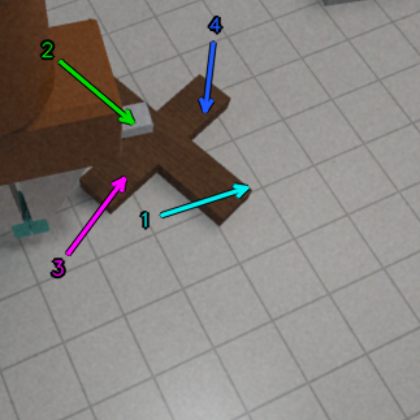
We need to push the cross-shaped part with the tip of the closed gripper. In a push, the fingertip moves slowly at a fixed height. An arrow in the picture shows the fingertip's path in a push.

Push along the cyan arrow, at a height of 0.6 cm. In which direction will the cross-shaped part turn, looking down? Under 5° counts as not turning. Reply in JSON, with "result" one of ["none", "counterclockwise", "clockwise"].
{"result": "counterclockwise"}
